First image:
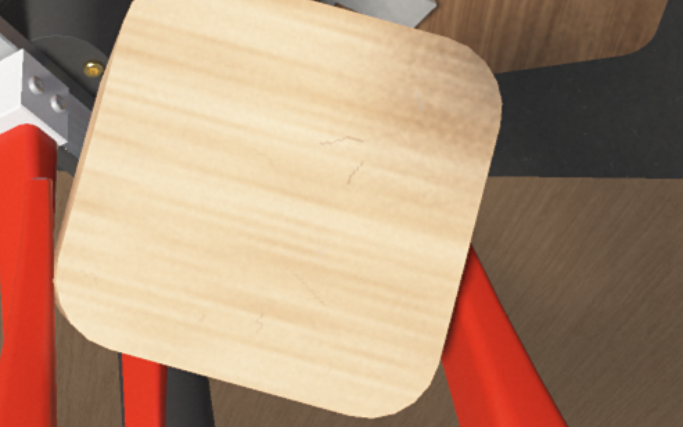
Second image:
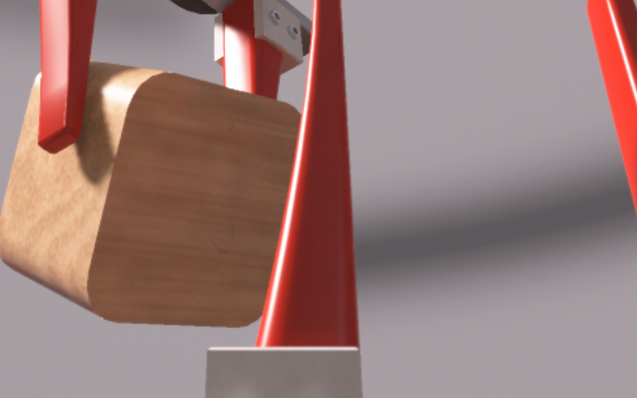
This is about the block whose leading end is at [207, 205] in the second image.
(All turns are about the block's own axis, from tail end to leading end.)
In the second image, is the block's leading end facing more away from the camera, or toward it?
toward

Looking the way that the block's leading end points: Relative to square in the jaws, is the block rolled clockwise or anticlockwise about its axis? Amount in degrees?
clockwise, 15°

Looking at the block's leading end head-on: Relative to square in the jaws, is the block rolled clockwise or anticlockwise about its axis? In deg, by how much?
anticlockwise, 15°

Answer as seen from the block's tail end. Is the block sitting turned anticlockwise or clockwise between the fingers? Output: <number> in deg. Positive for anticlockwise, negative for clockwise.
-15
